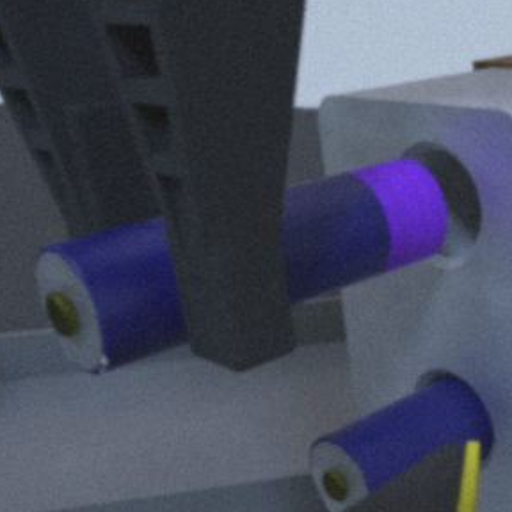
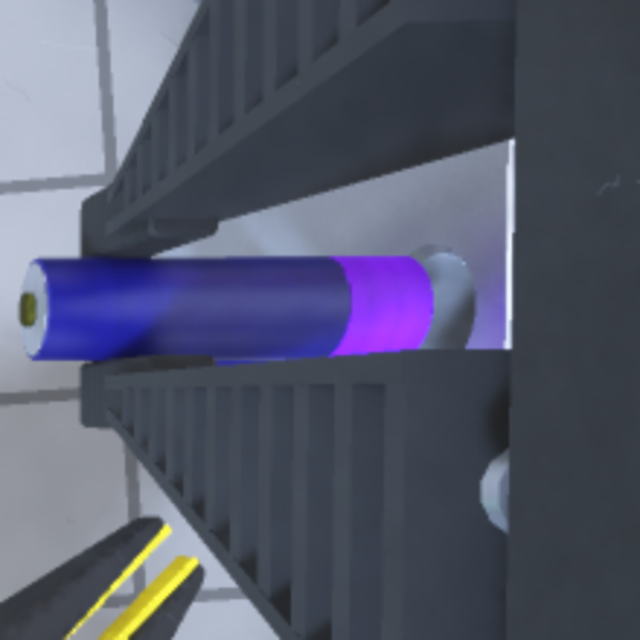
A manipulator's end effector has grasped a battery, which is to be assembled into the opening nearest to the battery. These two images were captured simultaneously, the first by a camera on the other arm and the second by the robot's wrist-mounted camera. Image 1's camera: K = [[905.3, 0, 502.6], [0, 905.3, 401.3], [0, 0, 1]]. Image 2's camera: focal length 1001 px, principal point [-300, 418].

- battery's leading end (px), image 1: [413, 209]
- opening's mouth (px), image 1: [435, 206]
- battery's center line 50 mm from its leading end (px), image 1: [68, 312]
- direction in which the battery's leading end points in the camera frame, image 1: [0.66, -0.36, 0.66]
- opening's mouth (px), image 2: [427, 311]
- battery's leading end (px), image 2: [400, 307]
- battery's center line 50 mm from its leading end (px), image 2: [32, 309]
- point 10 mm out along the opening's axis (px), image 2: [352, 311]
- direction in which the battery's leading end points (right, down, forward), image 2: [1.00, 0.00, -0.04]
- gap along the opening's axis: 3.9 mm
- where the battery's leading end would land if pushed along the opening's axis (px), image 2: [429, 307]
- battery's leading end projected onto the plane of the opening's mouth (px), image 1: [432, 203]
